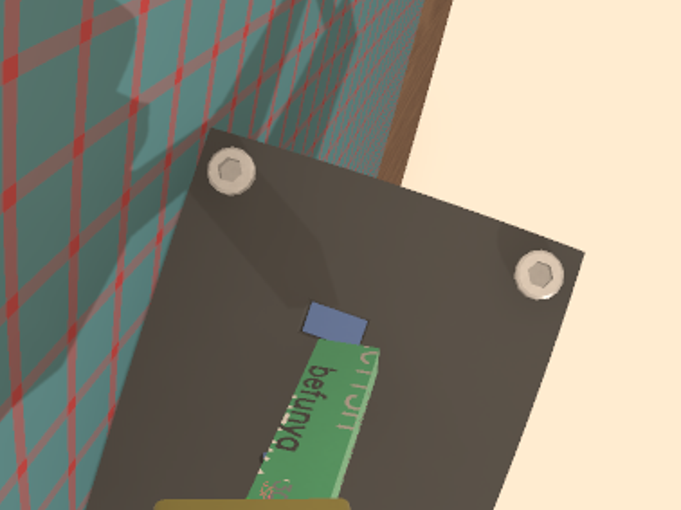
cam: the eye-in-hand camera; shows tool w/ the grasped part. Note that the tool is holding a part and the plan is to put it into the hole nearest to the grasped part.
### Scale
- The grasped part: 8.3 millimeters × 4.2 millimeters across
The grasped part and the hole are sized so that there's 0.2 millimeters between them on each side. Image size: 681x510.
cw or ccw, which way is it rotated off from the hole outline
ccw
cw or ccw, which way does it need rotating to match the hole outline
cw
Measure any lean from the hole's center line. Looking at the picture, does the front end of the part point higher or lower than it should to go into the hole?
higher
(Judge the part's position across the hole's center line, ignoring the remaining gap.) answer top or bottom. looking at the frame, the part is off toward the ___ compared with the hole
bottom
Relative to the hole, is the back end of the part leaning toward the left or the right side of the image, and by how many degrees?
Toward the left side, 8.1 degrees
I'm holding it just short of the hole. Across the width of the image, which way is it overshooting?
To the right.
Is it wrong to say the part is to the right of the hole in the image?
No
